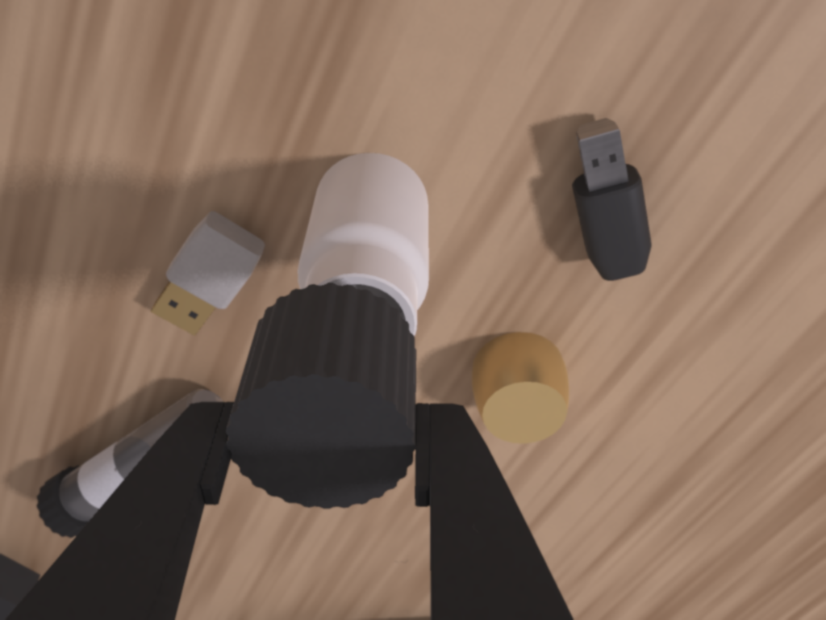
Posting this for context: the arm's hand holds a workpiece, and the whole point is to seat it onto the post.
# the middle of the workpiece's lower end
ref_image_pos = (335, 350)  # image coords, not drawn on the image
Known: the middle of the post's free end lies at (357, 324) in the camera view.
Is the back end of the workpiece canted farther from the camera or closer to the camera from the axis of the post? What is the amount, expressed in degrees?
0°
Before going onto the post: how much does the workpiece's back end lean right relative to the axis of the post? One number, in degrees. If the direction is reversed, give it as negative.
0
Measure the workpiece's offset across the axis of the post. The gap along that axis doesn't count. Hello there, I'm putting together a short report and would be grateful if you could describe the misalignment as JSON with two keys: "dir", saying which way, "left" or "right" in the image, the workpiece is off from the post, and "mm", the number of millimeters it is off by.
{"dir": "left", "mm": 3}
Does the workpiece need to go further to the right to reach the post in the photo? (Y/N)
Y
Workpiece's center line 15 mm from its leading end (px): (326, 412)
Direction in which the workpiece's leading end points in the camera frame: [0.01, -0.59, 0.81]
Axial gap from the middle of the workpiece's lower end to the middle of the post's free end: 8 mm
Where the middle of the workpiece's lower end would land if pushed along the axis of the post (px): (339, 322)
